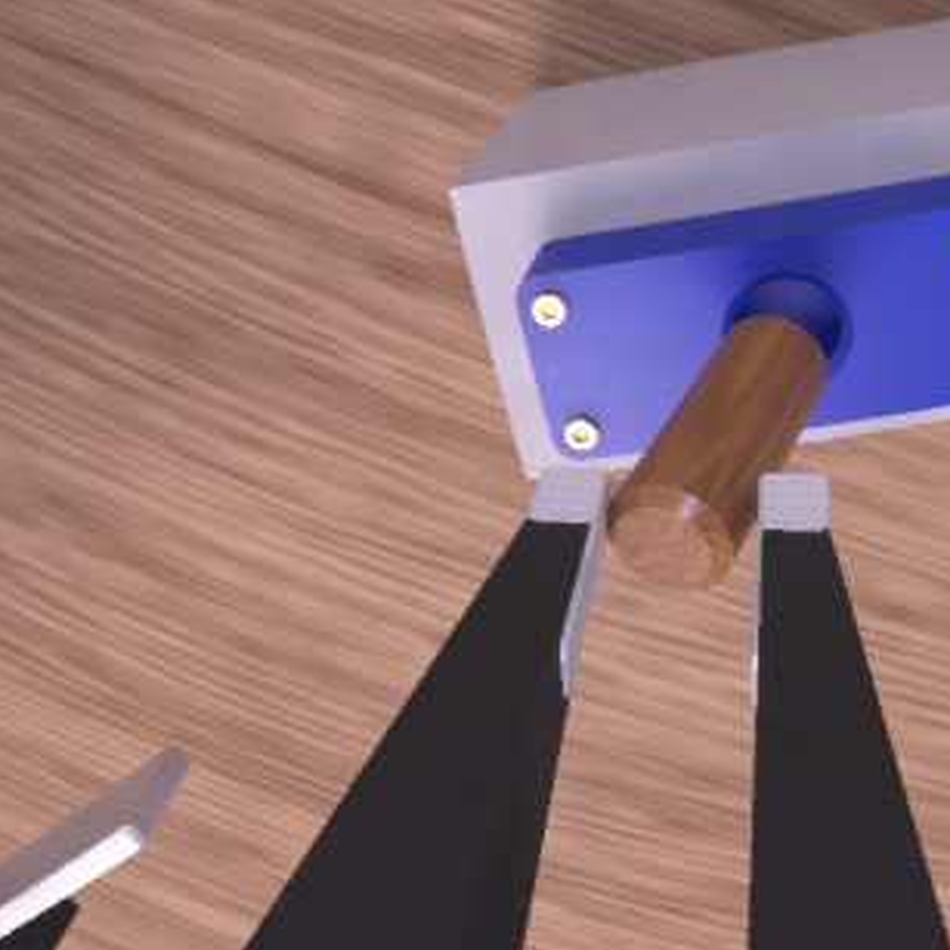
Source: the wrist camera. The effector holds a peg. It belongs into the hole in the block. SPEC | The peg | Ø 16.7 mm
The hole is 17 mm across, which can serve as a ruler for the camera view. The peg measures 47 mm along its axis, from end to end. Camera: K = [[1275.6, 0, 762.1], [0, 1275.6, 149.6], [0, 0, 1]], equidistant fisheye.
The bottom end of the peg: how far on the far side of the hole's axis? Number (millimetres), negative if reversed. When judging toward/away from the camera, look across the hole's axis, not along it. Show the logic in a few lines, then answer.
Leading end at [777, 358], hole at [787, 333]
Gap along the axis ≈ 9.3 mm
Pushed straight in, it lands at [777, 333]
Its miss has a component of 0.0 px away from the camera
Scale that way ≈ 5.84 px/mm
Offset = 0.0 / 5.84 = 0.0 mm
Final answer: 0.0
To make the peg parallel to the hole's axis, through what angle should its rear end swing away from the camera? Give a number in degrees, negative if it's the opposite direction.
-7
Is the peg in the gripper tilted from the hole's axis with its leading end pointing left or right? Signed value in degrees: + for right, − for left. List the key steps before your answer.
Leading end at [777, 358]
30 mm back along its center line: [709, 471]
If it were straight, that would be at [776, 455]
The difference has a component of 67.4 px left
At about 7.74 px/mm, that's 67.4 / 7.74 = 8.7 mm
Its rear end leans asin(8.7 / 30) = 17° that way, so its leading end points right
Final answer: 17
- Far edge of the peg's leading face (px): [778, 394]
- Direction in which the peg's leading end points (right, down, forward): [0.31, -0.36, 0.88]
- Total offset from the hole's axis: 1.5 mm
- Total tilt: 18°
